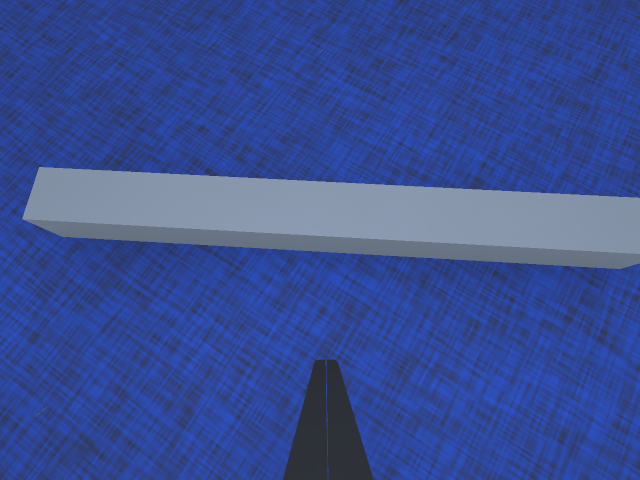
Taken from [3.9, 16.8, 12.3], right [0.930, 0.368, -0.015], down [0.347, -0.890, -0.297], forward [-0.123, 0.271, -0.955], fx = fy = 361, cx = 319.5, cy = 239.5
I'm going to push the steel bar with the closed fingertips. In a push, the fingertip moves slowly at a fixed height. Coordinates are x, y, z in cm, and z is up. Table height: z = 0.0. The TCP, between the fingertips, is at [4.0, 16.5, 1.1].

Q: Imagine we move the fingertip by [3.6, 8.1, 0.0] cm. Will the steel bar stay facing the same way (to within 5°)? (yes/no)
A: no

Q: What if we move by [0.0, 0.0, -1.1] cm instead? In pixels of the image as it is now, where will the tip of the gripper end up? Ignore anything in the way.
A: [326, 362]

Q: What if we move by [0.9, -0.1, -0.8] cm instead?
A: [350, 376]

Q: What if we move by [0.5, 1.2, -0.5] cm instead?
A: [355, 333]
